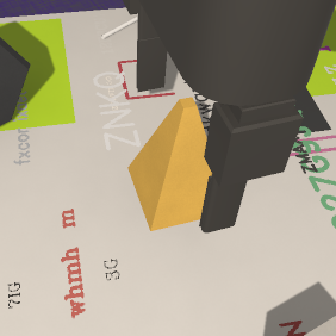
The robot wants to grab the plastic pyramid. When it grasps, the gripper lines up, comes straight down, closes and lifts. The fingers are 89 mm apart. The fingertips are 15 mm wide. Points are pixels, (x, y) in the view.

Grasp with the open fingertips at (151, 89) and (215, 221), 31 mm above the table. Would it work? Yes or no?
Yes
